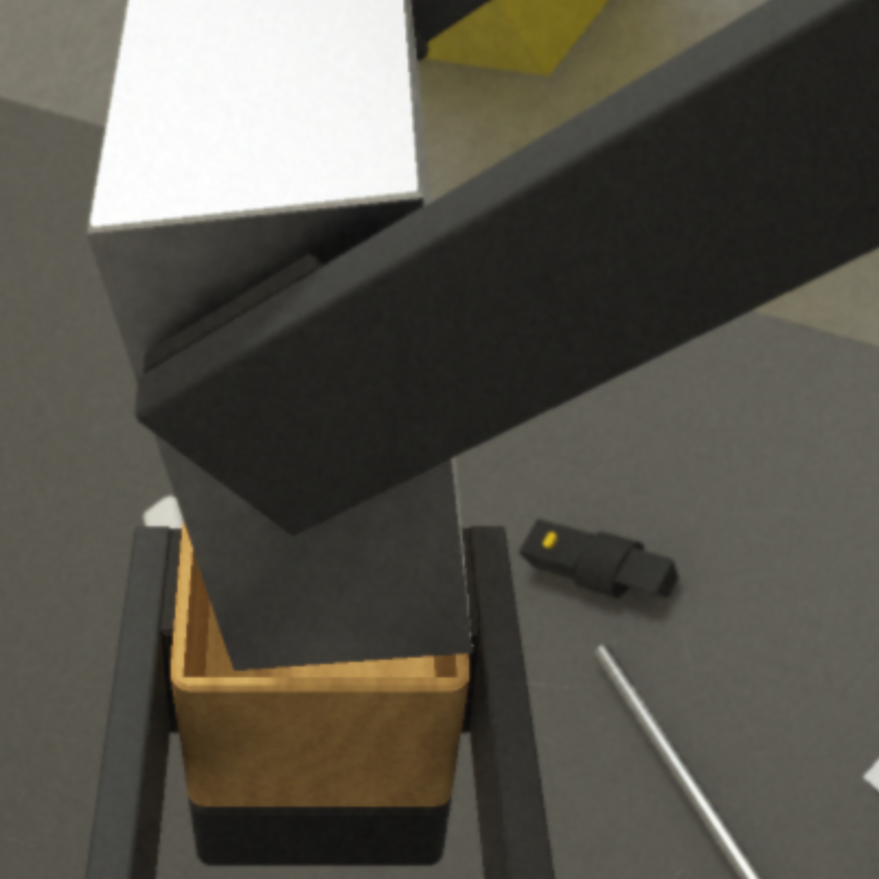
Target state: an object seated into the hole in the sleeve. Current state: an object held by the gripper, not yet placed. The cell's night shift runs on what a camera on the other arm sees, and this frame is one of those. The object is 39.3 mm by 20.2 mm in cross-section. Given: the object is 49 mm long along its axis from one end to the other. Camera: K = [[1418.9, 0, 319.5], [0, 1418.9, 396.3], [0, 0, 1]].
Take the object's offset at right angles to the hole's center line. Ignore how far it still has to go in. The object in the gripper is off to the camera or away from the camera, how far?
To the camera, 6 mm.

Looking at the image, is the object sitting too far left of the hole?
No

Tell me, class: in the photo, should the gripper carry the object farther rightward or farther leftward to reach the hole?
It should carry it farther leftward.

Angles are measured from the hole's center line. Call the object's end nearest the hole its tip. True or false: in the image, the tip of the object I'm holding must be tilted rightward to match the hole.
False

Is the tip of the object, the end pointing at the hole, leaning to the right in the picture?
Yes

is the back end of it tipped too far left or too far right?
left
